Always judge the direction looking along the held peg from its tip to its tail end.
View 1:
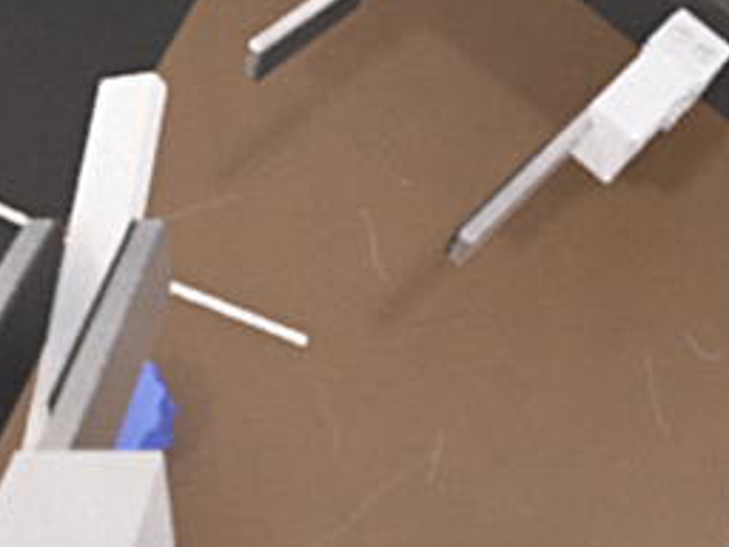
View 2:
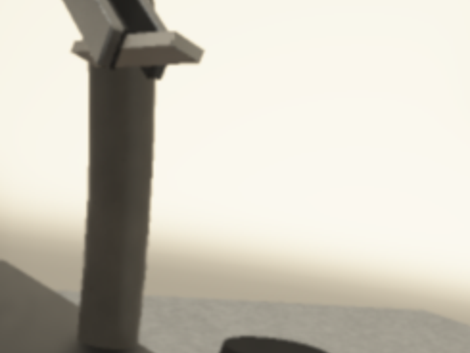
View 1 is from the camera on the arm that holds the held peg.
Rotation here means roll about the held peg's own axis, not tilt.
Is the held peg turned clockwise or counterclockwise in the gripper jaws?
Clockwise
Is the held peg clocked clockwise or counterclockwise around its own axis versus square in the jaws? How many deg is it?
Clockwise, 17 degrees
